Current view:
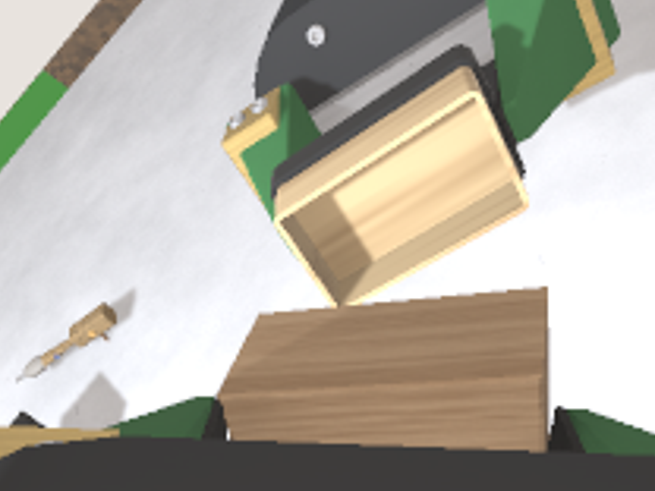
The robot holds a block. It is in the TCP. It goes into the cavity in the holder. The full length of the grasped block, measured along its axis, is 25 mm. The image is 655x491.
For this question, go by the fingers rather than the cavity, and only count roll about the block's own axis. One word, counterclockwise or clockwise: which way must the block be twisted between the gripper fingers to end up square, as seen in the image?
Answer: clockwise
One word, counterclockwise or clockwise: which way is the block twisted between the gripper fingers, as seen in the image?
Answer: counterclockwise
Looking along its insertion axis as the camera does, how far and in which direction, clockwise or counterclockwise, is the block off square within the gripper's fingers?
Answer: It's 12° counterclockwise off square in the fingers.
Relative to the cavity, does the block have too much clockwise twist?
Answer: Yes.
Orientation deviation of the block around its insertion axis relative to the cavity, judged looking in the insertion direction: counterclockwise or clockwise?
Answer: clockwise
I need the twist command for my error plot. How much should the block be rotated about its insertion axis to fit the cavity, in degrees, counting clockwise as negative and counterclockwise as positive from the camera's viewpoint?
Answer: 20°
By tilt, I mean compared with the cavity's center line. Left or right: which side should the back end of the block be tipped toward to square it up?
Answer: Right
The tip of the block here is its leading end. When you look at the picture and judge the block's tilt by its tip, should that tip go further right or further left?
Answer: The tip should go further left.
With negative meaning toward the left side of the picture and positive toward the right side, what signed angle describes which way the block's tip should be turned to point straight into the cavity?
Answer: -12°
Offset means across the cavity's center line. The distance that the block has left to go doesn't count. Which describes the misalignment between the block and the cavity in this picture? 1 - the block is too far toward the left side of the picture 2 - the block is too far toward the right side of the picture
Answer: 1
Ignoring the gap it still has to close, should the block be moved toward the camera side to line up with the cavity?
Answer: No
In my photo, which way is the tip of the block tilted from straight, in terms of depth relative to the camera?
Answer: Away from the camera
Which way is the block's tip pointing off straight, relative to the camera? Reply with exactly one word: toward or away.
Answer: away
